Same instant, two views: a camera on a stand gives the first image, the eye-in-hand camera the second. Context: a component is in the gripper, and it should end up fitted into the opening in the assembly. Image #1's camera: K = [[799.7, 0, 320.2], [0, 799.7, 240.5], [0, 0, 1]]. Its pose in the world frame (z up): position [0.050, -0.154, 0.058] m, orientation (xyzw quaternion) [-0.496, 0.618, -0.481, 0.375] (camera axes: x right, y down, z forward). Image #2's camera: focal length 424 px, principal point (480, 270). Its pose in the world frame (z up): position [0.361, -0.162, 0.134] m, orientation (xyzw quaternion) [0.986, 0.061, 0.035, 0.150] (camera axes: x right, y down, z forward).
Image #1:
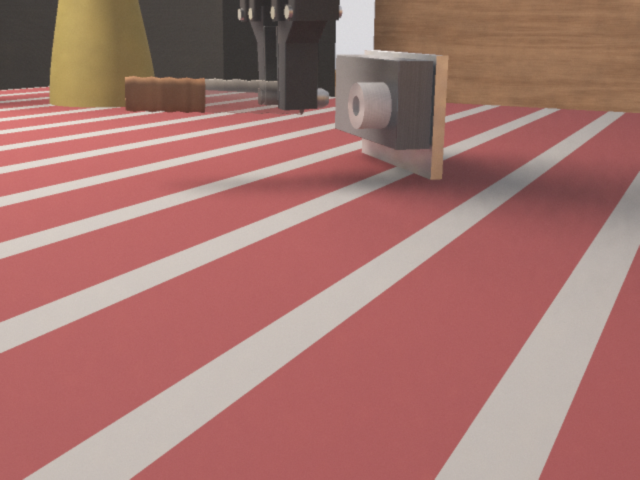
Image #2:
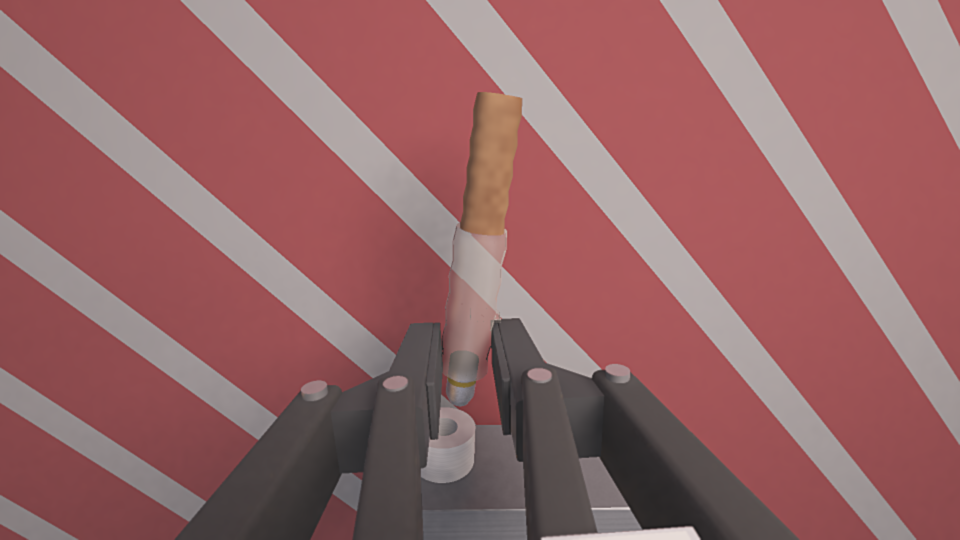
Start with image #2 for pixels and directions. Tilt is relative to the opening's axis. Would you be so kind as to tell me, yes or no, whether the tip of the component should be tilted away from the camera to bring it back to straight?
No
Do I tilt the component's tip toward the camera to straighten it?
Yes.
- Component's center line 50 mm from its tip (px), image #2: (481, 227)
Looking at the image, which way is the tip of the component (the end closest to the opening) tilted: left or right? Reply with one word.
left
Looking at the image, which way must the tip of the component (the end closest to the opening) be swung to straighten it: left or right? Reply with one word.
right
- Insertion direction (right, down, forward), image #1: [0.95, -0.07, 0.31]
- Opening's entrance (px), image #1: (356, 105)
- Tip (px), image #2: (458, 400)
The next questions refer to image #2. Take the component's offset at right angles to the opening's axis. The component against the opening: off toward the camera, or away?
toward the camera
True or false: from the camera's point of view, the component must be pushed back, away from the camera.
True
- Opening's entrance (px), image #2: (443, 426)
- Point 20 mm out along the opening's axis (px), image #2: (444, 366)
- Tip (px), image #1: (327, 98)
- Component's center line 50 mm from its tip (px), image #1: (203, 95)
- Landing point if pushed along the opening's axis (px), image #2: (458, 432)
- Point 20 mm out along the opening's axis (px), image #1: (309, 106)
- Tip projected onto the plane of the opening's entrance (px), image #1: (352, 98)
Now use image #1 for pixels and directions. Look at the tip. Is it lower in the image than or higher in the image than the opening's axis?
Higher
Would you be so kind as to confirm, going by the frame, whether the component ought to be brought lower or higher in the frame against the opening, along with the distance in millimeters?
Lower, 3 mm
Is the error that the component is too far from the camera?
Yes
